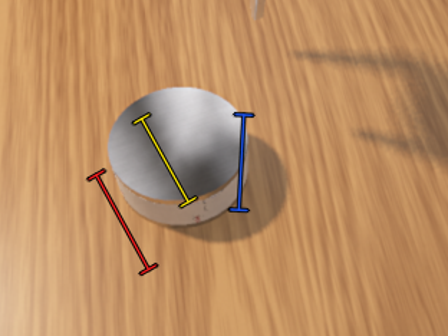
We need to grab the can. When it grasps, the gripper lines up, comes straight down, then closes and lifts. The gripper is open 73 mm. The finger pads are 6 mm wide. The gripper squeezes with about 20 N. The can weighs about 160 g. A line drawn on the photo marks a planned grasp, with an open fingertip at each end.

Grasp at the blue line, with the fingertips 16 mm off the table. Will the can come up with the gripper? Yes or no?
No
